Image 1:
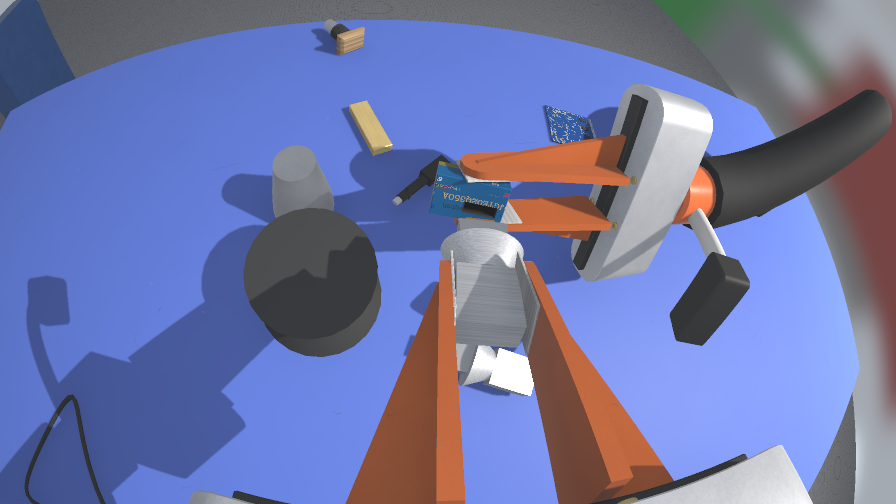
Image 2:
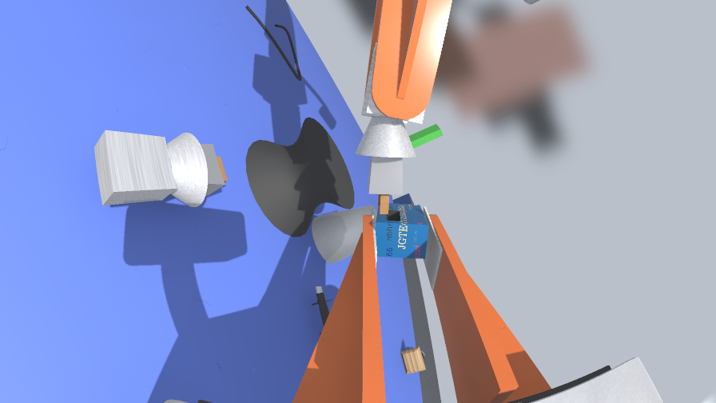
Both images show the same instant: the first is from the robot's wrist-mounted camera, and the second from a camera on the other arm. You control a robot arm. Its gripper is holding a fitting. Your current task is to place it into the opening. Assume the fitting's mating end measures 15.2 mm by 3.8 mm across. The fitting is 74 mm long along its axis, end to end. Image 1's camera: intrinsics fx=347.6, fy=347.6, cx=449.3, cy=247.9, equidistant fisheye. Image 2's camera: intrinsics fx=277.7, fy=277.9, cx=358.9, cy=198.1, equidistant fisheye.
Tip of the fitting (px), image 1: (479, 221)
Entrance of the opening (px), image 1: (479, 210)
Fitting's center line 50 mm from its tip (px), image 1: (485, 289)
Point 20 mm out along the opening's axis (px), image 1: (481, 232)
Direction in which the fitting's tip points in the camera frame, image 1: [0.02, -0.61, 0.79]
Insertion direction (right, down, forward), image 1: [0.02, -0.61, 0.79]
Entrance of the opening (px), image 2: (393, 215)
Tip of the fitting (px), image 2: (382, 210)
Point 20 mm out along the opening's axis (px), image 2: (395, 173)
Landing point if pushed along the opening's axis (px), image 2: (382, 215)
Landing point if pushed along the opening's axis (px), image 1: (479, 218)

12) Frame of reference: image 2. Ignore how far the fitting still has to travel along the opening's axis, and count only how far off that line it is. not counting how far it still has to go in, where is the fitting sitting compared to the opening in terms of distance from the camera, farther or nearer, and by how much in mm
nearer, 1.5 mm
